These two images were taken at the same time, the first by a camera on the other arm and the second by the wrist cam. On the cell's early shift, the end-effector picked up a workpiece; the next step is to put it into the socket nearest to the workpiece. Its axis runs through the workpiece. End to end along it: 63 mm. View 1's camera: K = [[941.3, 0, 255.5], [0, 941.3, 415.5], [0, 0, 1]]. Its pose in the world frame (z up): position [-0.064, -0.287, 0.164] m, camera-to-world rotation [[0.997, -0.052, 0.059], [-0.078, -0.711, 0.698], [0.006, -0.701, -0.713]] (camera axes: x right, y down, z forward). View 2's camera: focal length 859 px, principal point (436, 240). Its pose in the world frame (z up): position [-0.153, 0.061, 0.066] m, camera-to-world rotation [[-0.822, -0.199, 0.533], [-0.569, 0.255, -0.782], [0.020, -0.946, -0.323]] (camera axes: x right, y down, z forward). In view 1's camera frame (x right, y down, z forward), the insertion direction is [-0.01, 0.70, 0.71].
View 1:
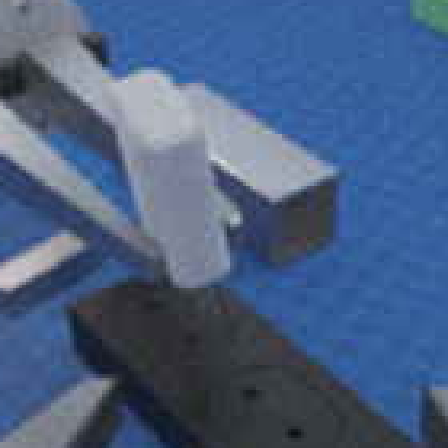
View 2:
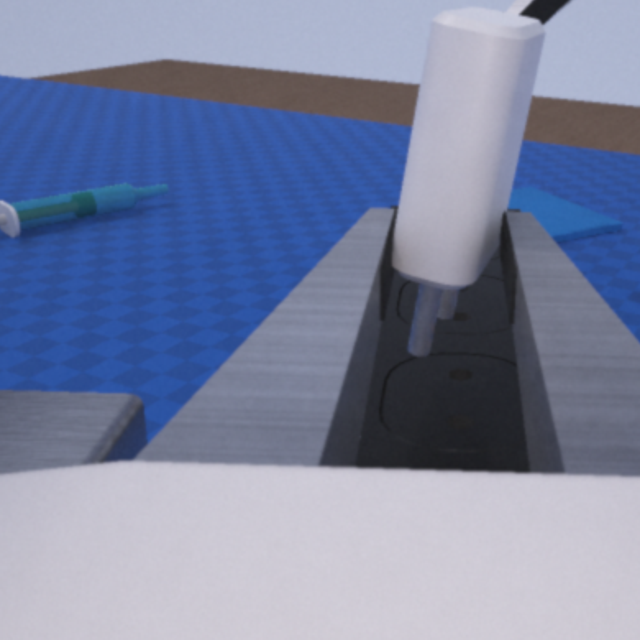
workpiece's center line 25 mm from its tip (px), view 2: (454, 217)

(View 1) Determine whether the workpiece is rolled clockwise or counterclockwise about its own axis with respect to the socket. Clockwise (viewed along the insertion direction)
clockwise

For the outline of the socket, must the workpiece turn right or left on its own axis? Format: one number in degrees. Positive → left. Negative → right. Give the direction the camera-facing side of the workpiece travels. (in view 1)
-14
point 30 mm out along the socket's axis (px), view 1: (165, 237)
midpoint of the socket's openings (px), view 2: (460, 397)
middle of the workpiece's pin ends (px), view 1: (197, 293)
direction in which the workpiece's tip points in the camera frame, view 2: [-0.18, 0.93, 0.33]
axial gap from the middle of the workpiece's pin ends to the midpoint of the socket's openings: 10.9 mm

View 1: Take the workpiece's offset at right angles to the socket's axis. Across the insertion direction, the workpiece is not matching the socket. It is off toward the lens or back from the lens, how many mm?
Toward the lens, 1.4 mm.

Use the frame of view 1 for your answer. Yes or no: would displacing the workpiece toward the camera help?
No
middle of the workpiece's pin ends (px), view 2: (431, 334)
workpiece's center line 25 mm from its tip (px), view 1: (181, 226)
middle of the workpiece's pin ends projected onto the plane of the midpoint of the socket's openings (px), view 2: (430, 382)
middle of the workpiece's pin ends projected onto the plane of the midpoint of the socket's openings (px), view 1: (198, 322)

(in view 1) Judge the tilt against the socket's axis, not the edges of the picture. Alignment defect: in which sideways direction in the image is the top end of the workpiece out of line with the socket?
Left

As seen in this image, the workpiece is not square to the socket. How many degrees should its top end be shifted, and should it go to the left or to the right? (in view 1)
8 degrees, to the right
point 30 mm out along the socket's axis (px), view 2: (465, 254)

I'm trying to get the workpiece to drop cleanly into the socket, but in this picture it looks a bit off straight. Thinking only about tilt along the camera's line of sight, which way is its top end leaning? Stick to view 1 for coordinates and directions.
Toward the camera

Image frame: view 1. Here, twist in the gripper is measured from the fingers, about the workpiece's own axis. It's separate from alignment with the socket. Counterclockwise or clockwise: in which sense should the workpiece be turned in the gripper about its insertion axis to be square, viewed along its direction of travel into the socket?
Counterclockwise

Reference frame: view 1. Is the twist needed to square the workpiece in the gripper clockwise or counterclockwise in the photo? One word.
counterclockwise

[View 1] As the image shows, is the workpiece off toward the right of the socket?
Yes

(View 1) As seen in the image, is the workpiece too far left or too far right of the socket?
Too far right
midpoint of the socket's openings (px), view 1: (171, 321)

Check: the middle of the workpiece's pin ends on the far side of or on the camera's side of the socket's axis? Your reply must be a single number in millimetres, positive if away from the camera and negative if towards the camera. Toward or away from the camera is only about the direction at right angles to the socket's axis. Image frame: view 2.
5.5

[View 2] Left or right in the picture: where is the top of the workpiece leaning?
Right
